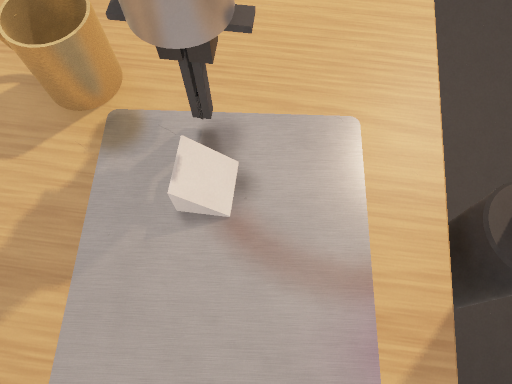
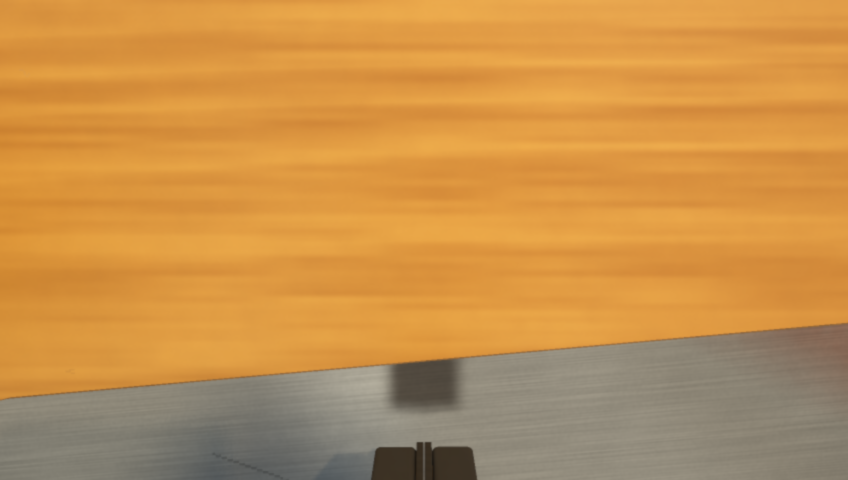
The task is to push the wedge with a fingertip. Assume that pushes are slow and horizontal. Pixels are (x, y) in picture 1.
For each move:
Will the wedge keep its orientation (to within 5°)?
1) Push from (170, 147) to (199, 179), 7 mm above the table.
No.
